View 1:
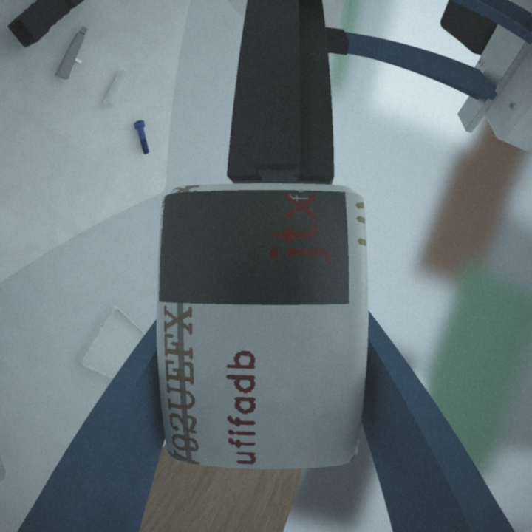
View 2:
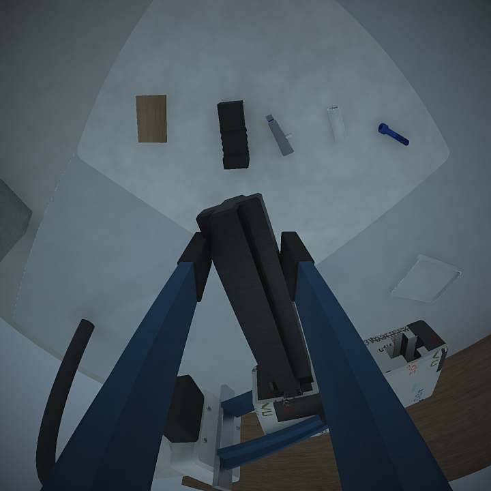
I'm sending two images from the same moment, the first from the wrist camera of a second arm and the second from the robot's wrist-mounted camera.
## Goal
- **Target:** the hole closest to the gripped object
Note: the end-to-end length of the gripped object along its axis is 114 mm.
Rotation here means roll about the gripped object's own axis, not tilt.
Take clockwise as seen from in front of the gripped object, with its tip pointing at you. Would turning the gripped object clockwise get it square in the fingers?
Yes
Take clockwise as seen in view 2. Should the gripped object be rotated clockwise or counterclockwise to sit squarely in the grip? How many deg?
7 degrees counterclockwise
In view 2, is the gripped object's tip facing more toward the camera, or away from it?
Away
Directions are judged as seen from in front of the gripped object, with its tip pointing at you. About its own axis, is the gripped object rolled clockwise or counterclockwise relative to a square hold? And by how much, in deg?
7 degrees counterclockwise
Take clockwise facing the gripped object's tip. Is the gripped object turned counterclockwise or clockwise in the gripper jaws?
Counterclockwise
